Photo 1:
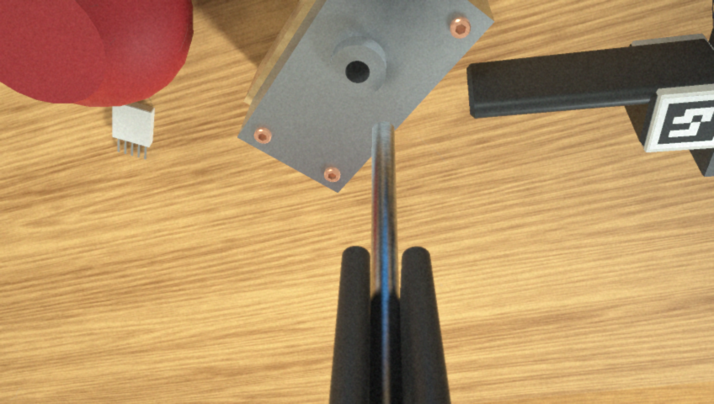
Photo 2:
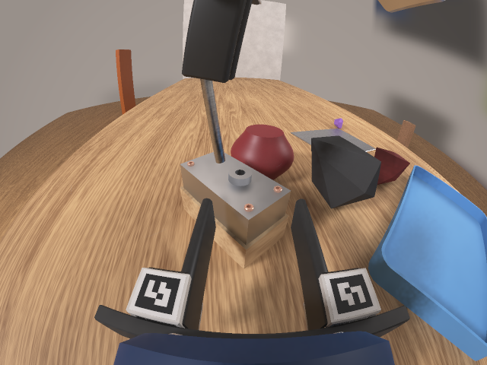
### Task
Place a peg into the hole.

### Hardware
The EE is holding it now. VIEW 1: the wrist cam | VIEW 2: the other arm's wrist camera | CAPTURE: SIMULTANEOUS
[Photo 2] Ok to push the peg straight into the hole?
Not yet. Tilt the peg's rear end 9 degrees right, pivoting on its tip. Move the peg 1.1 cm right and 0.4 cm farther from the camera. Then slide it straight in.
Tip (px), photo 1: [383, 129]
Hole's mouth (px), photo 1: [357, 72]
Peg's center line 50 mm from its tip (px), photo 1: [385, 324]
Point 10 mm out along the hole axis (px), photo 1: [354, 93]
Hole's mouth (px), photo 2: [240, 172]
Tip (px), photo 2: [220, 160]
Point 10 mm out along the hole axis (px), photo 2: [241, 157]
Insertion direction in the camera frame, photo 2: [-0.05, 0.81, 0.58]
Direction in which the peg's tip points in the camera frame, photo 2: [0.10, 0.81, 0.58]
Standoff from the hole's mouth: 1.0 cm
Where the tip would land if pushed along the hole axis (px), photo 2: [220, 176]
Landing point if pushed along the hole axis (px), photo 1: [384, 107]
